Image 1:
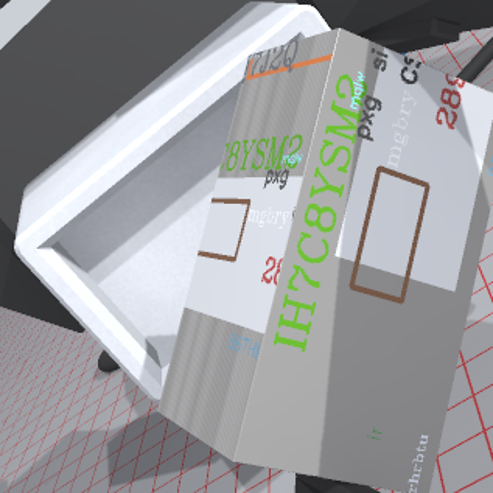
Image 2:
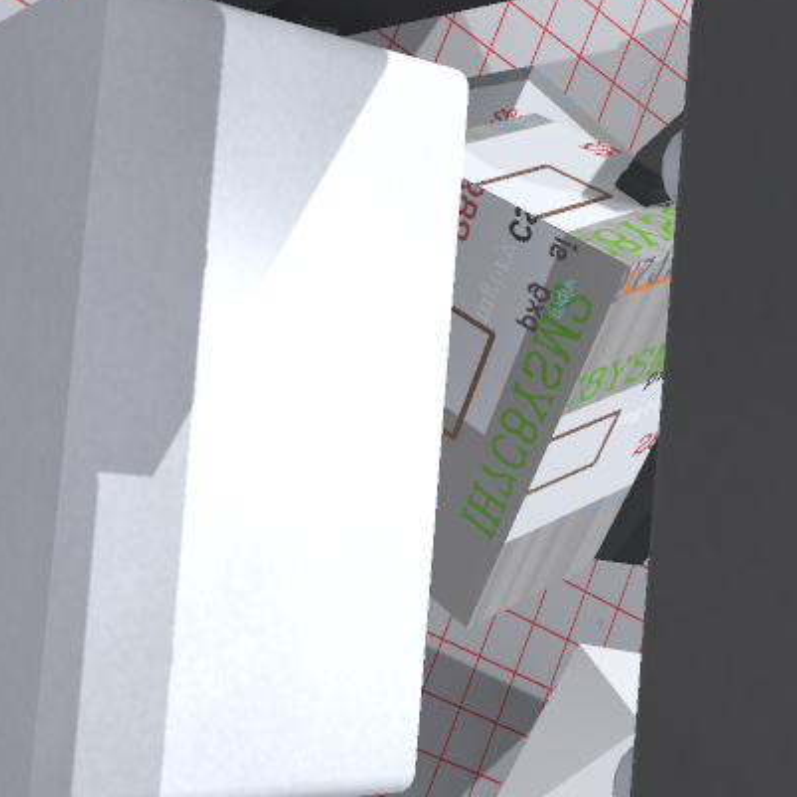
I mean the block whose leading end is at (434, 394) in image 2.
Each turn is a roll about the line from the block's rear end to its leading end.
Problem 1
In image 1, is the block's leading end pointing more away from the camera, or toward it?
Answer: away
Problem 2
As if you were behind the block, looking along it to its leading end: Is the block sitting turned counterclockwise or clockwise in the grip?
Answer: clockwise
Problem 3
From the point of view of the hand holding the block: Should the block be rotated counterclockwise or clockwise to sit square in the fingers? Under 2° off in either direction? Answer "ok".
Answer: counterclockwise
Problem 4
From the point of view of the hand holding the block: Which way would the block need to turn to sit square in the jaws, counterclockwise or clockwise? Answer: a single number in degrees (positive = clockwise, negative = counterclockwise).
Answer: -9
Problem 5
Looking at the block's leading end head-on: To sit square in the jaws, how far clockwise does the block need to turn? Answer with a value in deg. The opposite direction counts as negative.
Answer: +9
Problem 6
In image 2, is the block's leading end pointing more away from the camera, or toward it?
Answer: toward
